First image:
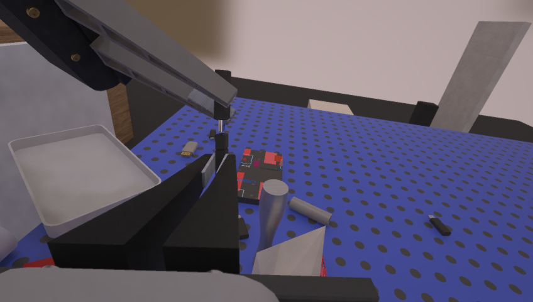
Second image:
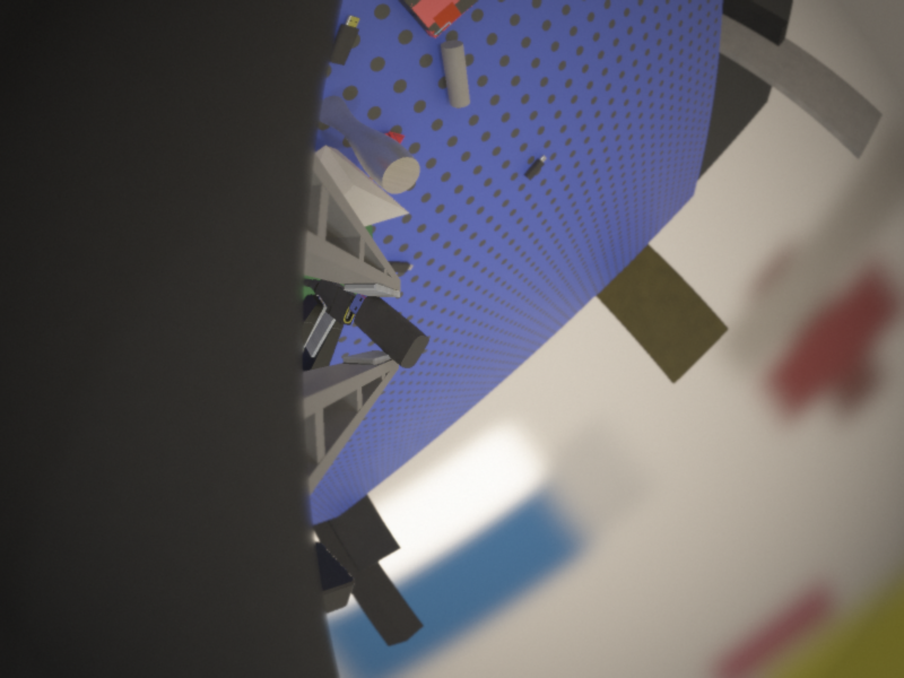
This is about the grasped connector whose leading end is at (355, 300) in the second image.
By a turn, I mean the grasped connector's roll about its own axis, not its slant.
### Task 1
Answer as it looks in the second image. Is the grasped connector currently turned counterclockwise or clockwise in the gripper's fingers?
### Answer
clockwise
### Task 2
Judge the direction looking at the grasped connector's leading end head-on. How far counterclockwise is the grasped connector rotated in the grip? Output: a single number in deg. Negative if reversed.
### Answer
11.5
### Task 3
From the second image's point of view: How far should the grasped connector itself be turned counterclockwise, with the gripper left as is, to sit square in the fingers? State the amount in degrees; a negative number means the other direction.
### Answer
11.5
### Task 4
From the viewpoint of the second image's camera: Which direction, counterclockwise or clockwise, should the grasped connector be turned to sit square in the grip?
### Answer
counterclockwise
